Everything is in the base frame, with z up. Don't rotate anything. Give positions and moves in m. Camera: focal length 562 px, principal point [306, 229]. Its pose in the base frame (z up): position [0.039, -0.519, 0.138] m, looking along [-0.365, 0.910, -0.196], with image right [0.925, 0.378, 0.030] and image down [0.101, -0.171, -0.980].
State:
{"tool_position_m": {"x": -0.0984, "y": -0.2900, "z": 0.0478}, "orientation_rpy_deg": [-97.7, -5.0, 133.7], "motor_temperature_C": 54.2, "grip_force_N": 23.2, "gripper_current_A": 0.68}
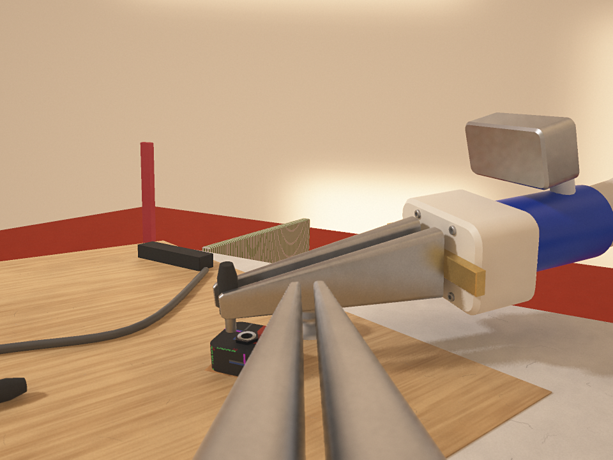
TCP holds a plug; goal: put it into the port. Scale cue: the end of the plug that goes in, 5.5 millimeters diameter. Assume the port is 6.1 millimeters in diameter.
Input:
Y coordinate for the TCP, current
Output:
-0.2900

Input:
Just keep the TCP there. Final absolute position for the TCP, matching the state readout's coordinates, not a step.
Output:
{"x": -0.0984, "y": -0.2900, "z": 0.0478}

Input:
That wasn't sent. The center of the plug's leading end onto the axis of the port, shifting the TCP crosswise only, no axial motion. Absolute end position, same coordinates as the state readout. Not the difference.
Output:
{"x": -0.0926, "y": -0.2847, "z": 0.0484}
